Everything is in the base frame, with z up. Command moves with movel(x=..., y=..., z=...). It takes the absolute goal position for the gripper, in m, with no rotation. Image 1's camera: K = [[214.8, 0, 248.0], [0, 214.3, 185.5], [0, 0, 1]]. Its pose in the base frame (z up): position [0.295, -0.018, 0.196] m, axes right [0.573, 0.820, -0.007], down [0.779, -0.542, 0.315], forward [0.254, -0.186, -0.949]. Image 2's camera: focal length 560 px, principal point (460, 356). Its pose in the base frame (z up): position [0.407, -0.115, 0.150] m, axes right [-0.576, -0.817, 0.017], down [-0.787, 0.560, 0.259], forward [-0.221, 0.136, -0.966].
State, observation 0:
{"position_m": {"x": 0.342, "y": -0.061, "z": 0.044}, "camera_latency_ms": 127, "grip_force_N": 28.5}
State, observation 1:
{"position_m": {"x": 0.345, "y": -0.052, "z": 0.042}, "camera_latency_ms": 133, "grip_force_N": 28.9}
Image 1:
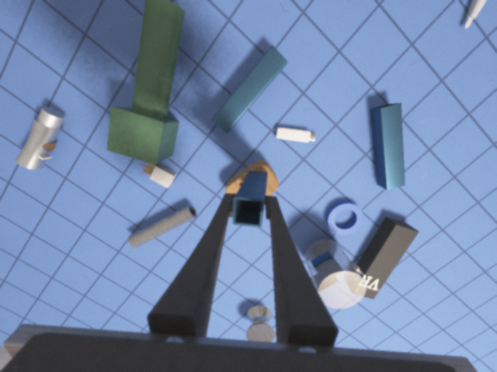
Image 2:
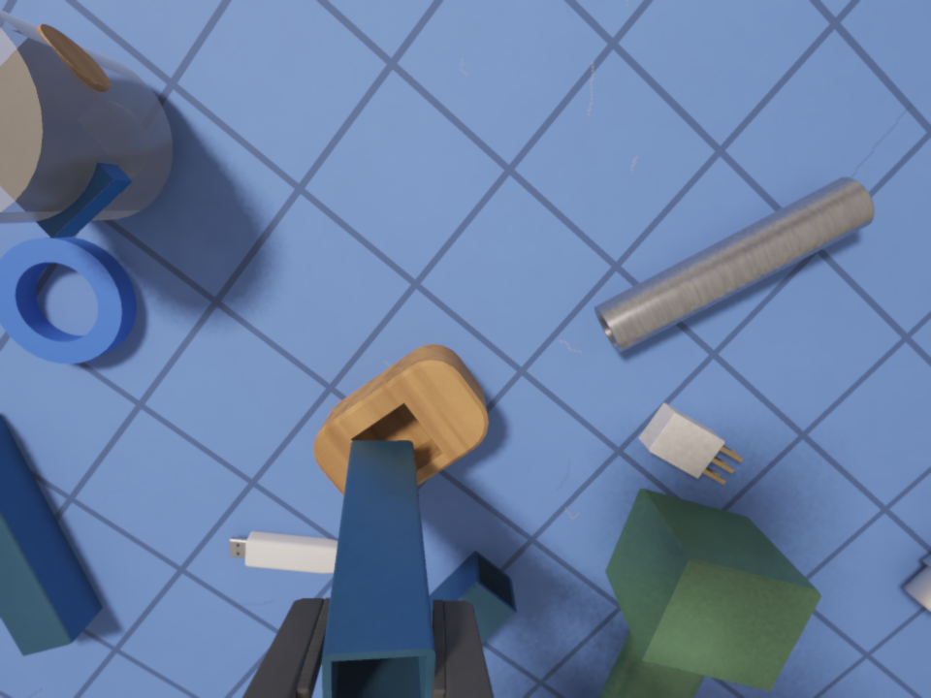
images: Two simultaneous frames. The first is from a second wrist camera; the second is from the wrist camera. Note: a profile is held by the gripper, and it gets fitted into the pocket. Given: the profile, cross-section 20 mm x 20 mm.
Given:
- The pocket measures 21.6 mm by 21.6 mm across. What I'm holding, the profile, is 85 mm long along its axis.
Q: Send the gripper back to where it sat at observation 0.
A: movel(x=0.342, y=-0.061, z=0.044)
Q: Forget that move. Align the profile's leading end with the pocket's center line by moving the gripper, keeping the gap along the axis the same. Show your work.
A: Now at {"x": 0.345, "y": -0.052, "z": 0.042}
Move by {"x": 0.003, "y": -0.008, "z": 0.000}
x: 0.345 + 0.003 = 0.348
y: -0.052 - 0.008 = -0.060
z: 0.042 + 0.000 = 0.042
=> movel(x=0.348, y=-0.060, z=0.042)
